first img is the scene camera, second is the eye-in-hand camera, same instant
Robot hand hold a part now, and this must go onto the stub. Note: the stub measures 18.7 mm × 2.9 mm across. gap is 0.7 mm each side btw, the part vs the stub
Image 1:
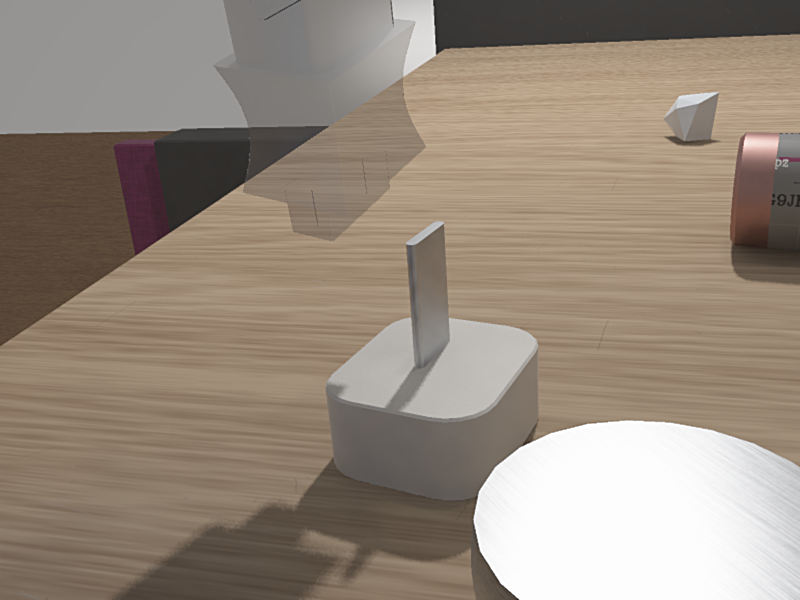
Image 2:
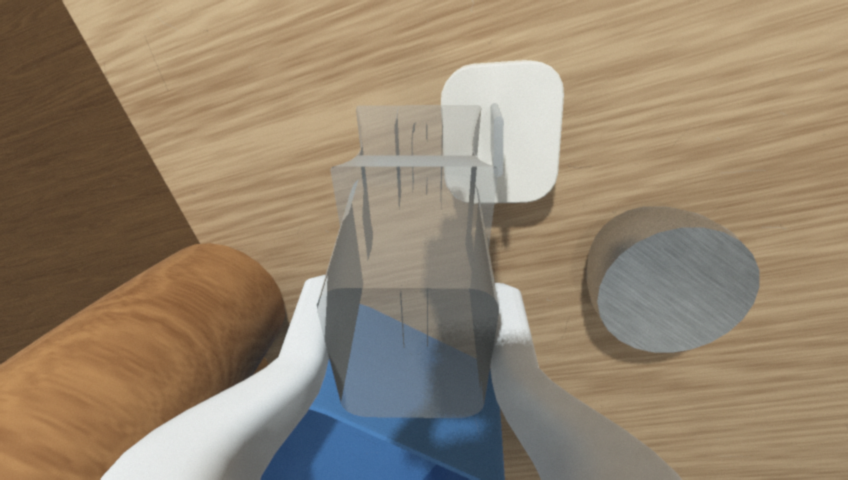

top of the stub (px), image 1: (425,232)
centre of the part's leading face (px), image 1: (343,209)
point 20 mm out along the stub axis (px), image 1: (420,154)
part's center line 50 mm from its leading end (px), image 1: (313,21)
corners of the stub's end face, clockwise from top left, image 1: (404,244), (435,221), (445,222), (415,245)
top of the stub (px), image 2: (498,147)
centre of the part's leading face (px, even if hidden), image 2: (420,152)
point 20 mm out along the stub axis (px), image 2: (502,164)
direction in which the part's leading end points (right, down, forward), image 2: [0.01, -0.62, 0.78]
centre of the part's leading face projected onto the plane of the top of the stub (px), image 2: (422,149)
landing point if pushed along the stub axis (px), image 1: (344,224)
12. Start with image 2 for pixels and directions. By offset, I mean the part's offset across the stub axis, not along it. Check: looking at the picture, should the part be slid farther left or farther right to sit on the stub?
Farther right
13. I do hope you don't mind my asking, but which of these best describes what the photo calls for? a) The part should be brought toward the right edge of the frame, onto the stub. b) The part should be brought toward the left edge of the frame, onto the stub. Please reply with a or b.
a
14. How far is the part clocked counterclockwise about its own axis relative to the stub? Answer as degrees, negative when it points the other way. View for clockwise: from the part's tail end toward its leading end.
-4.4
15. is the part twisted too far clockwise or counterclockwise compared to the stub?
clockwise
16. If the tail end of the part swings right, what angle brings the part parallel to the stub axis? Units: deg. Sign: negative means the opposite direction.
-5.8
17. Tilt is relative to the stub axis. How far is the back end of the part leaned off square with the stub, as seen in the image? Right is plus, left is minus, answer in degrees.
5.8°
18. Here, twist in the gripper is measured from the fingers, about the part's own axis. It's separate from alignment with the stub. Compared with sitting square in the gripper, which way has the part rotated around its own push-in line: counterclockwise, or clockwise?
It has rotated counterclockwise, by 3.3 degrees.
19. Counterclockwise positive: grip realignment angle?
-3.3°
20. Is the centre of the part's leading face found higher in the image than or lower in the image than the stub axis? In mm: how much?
lower, 1.2 mm
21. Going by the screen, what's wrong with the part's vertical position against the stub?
It's low
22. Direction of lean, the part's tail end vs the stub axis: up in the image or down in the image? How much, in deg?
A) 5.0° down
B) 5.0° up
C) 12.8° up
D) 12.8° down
D
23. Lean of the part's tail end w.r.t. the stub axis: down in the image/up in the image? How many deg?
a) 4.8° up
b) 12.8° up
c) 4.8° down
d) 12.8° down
d
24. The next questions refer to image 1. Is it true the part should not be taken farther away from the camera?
Yes
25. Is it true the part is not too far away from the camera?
No
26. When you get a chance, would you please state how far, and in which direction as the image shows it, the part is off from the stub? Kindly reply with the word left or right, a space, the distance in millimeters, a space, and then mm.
left 20.7 mm
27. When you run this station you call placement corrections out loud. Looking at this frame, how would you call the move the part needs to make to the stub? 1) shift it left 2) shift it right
2
